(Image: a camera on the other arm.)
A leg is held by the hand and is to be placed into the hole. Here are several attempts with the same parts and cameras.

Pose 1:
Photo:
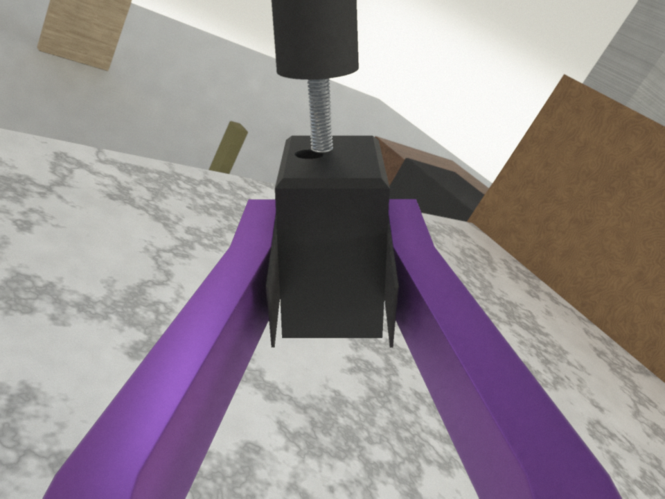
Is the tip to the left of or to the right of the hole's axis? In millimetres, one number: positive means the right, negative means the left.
+3.4

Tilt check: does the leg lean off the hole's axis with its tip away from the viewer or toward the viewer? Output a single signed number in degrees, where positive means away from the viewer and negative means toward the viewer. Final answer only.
+1.9

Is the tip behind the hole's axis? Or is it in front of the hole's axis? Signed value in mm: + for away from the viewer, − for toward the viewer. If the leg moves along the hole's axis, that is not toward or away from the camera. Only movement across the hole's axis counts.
+3.2

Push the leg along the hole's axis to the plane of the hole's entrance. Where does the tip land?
[322, 150]

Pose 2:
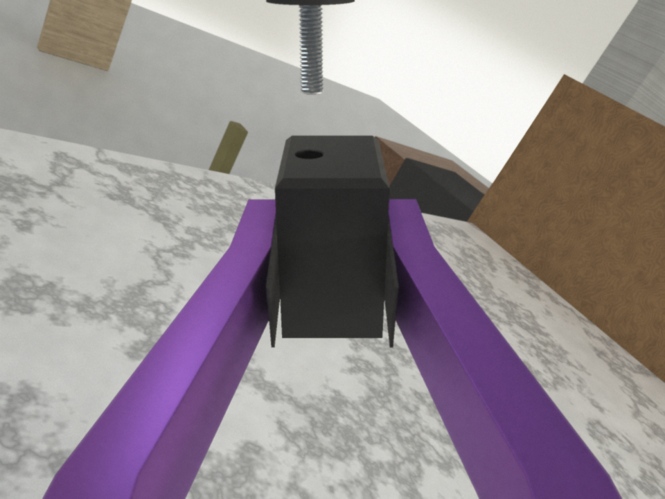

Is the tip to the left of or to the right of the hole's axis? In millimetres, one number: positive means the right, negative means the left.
+1.0

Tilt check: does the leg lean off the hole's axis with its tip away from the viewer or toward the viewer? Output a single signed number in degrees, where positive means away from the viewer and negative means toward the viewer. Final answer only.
0.0

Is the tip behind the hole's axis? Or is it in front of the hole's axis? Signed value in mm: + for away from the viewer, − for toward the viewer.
-1.0

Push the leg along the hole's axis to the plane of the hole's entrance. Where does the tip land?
[313, 155]

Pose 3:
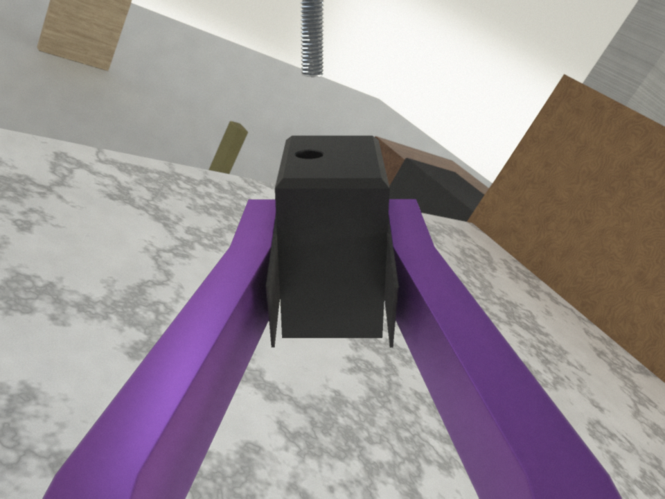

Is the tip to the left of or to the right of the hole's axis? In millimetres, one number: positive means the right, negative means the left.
+1.2

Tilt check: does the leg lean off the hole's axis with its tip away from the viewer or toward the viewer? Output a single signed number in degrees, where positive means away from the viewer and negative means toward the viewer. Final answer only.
+0.4

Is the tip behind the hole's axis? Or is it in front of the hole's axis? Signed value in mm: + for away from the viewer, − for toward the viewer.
+4.4

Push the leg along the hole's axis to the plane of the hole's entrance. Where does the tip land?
[313, 148]

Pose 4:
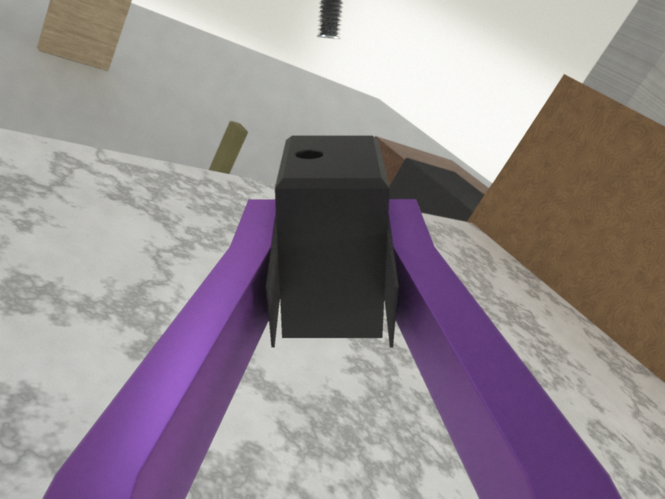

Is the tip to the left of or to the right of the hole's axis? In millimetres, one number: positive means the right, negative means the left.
+5.1

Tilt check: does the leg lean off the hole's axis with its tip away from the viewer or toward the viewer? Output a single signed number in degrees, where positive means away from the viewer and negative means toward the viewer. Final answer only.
-9.5

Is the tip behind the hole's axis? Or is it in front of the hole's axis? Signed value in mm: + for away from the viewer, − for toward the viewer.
-4.7

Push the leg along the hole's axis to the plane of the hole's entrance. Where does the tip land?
[329, 159]
